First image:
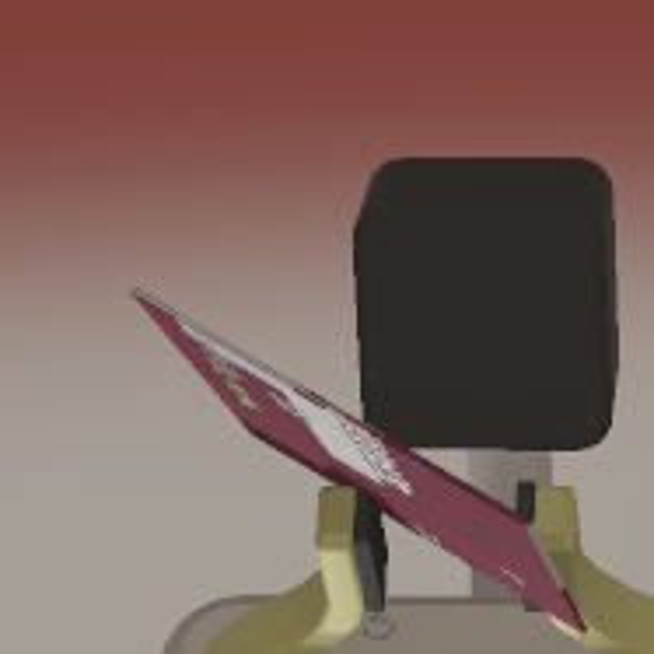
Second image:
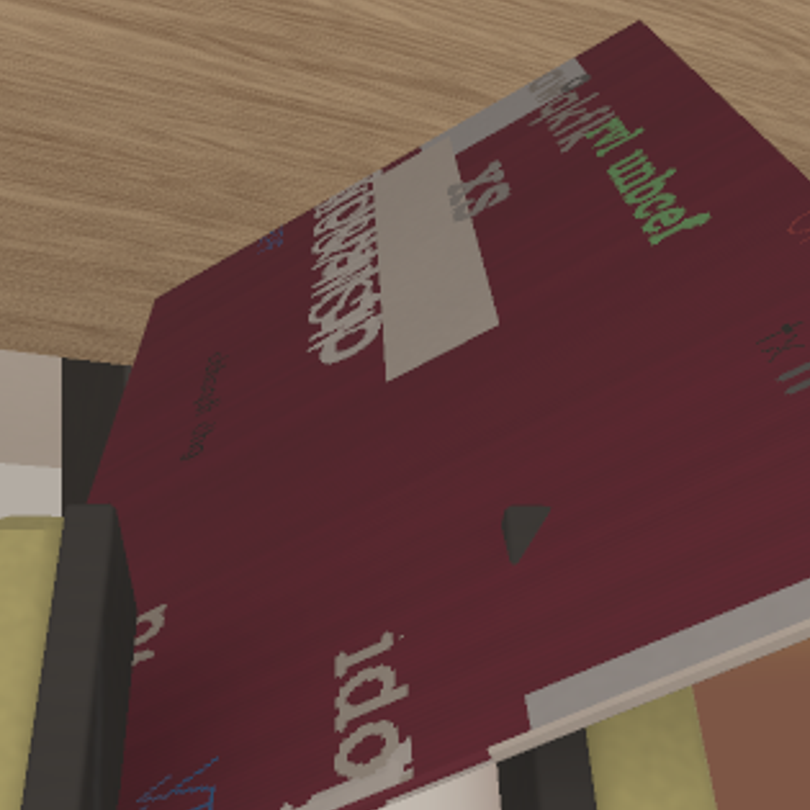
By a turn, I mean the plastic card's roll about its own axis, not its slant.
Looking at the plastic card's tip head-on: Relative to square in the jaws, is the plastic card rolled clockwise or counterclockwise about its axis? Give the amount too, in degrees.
30° clockwise
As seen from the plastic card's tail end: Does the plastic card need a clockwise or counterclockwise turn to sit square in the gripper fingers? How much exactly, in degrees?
30° clockwise
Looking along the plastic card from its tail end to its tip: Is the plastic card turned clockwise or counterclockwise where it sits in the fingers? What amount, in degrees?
30° counterclockwise
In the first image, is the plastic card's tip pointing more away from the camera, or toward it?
toward
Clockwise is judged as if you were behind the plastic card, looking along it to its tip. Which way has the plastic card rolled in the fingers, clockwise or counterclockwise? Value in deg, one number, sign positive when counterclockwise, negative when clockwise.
+30
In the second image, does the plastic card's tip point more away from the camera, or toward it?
away
